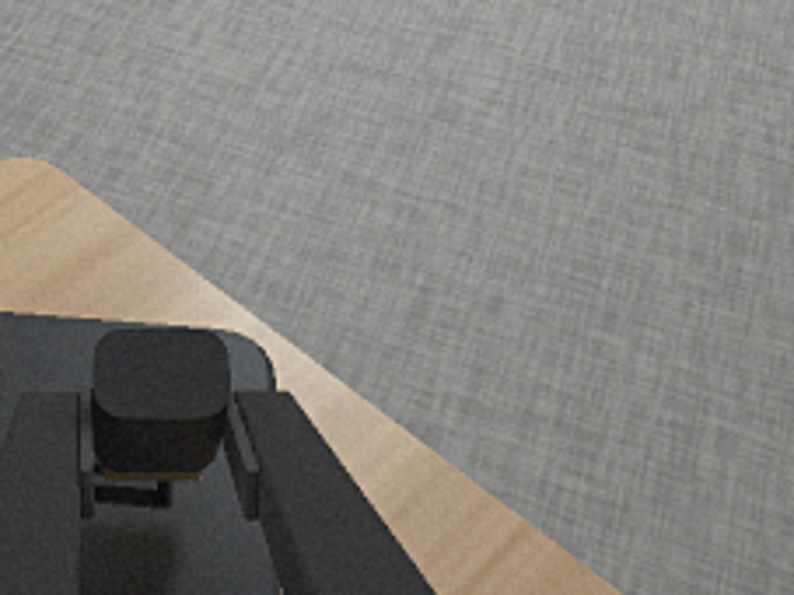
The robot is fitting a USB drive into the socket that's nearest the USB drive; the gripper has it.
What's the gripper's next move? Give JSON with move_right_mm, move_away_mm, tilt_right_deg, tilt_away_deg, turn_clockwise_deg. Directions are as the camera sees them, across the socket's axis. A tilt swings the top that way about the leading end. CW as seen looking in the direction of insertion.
{"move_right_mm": -3.6, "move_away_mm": -0.1, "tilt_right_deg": 0, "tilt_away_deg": 14, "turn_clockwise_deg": 5}

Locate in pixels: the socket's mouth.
(119, 484)

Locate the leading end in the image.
(150, 465)

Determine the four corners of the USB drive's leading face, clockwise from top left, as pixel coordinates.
(102, 447), (198, 447), (200, 482), (102, 482)

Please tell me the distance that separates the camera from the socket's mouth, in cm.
17.8 cm

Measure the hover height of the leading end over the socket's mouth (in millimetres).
5.0

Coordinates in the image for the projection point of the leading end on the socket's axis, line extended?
(121, 462)

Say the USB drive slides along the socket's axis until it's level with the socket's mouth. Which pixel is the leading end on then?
(148, 486)
